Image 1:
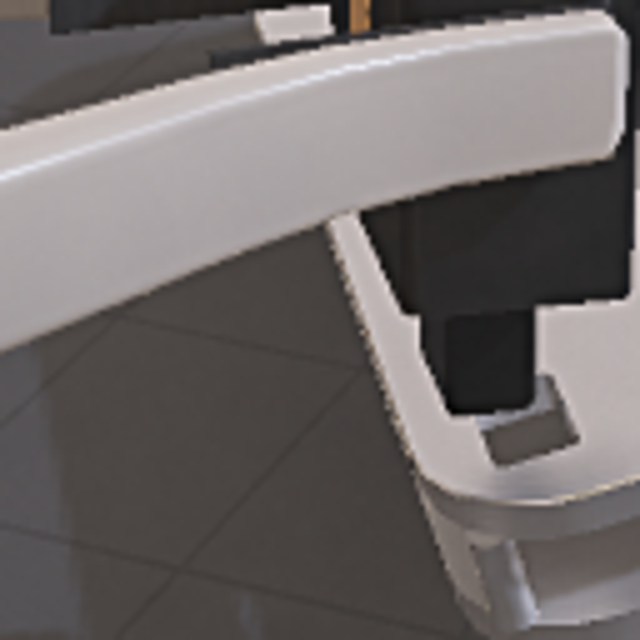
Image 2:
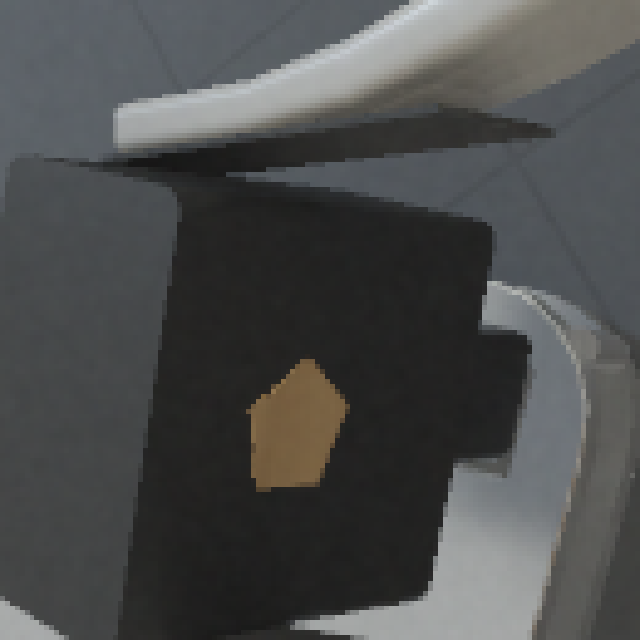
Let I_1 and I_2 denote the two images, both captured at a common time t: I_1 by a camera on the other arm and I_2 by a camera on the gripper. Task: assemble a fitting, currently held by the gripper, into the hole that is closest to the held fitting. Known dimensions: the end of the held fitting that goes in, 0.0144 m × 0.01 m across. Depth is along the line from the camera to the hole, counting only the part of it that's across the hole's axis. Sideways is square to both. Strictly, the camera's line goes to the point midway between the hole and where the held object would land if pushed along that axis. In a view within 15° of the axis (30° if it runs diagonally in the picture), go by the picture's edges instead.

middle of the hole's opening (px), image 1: [523, 419]
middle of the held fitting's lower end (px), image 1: [478, 385]
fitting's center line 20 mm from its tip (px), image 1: [479, 227]
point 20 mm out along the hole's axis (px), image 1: [486, 287]
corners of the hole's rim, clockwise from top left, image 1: [466, 396], [550, 370], [582, 442], [495, 470]
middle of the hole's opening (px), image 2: [482, 414]
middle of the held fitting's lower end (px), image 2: [490, 387]
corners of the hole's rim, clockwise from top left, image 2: [459, 345], [536, 365], [505, 484], [430, 460]
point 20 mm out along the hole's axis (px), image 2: [415, 412]
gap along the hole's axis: 10.2 mm
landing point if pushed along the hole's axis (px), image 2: [521, 389]
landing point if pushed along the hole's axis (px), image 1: [497, 451]
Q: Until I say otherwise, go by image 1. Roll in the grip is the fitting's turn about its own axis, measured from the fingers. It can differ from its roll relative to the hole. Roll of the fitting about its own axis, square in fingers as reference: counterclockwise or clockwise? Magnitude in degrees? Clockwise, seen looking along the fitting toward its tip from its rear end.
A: 13 degrees clockwise
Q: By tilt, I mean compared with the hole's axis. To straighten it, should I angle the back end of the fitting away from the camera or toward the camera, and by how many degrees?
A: Toward the camera, 7 degrees
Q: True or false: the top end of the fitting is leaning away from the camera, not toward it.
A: True
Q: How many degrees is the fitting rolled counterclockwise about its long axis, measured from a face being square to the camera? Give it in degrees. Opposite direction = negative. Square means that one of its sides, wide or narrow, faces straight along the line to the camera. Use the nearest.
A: +13
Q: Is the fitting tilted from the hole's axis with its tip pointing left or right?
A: left
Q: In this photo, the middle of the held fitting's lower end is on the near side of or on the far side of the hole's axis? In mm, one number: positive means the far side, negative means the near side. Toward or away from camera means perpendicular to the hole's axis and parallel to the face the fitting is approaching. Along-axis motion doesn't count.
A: -4.4
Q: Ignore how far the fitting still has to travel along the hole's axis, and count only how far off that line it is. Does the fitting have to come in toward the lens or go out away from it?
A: out
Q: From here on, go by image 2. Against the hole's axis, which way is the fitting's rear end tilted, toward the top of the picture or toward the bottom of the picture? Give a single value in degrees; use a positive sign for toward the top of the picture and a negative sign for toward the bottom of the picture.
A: -3
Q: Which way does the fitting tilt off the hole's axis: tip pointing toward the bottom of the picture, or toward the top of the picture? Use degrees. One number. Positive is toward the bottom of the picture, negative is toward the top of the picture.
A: -3
